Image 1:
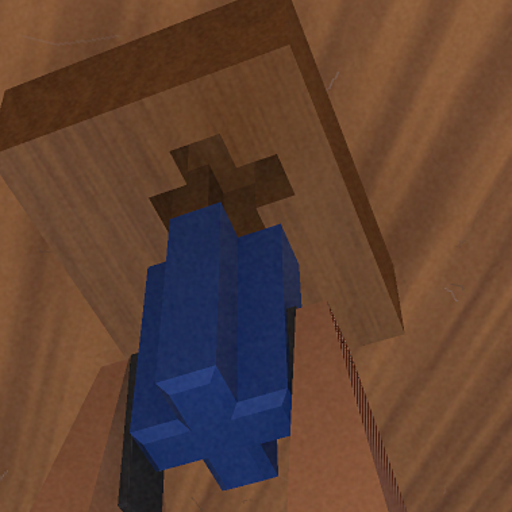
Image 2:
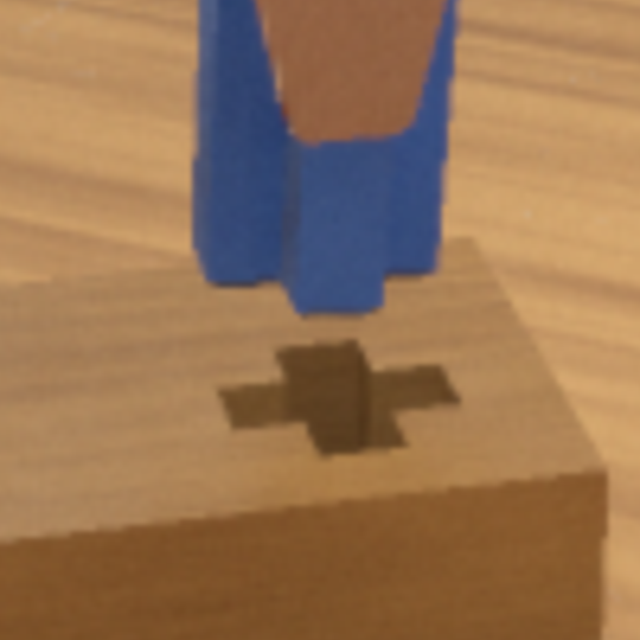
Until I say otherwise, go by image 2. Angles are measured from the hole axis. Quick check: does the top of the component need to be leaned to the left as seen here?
Yes.

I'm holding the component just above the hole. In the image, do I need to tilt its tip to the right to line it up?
Yes

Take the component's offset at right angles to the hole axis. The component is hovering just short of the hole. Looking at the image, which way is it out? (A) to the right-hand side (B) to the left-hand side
B

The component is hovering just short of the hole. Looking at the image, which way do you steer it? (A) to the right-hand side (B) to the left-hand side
A

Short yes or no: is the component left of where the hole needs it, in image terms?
Yes
